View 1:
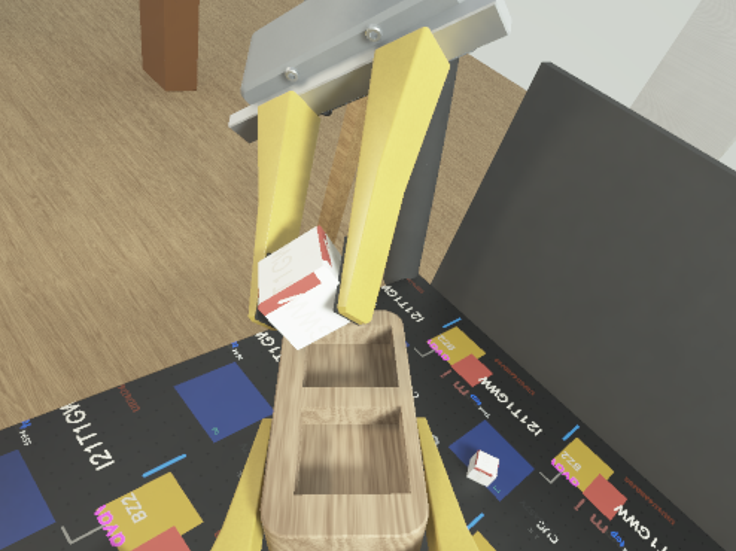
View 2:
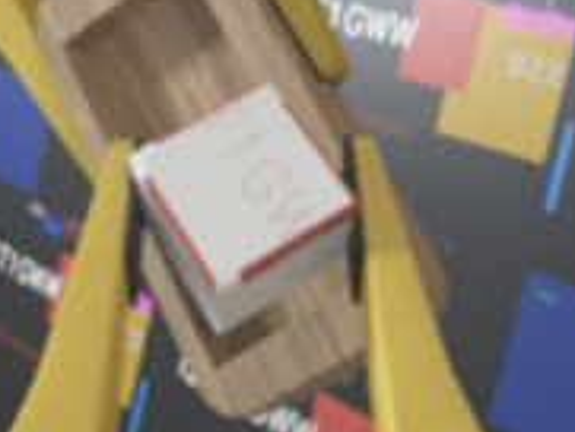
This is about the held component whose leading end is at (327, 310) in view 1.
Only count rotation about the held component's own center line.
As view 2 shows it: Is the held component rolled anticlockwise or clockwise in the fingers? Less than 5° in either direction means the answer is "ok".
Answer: anticlockwise
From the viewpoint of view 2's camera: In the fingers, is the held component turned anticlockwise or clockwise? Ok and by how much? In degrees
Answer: anticlockwise, 32°
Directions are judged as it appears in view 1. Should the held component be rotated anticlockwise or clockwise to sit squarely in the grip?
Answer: clockwise
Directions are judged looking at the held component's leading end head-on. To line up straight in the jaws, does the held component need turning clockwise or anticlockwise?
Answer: anticlockwise
